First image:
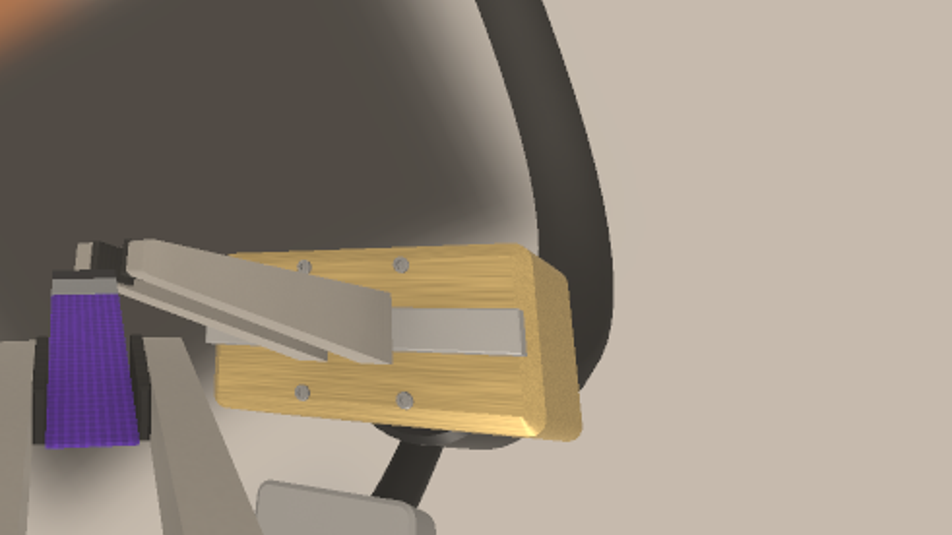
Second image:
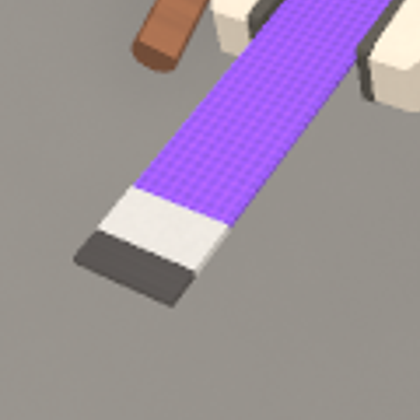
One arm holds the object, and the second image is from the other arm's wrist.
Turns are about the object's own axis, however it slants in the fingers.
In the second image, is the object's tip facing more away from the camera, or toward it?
toward
